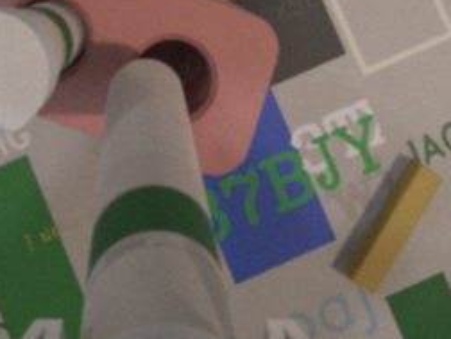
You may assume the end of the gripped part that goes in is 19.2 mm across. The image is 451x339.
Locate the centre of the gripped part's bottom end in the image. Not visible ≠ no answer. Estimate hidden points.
(145, 94)

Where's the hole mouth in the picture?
(172, 80)

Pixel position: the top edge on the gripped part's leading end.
(145, 61)

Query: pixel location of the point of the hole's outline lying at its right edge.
(212, 80)

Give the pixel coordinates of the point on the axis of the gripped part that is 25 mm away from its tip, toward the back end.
(147, 132)

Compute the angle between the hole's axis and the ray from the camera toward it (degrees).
9

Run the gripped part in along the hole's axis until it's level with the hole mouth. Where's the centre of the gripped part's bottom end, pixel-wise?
(146, 86)

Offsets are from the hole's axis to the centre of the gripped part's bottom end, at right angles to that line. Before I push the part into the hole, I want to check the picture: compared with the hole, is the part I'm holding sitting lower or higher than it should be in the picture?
lower

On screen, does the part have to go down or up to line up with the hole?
Up

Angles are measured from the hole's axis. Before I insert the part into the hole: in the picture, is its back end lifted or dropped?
Dropped

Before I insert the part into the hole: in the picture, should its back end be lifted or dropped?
Lifted

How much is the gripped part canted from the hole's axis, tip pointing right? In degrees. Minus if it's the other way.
-3
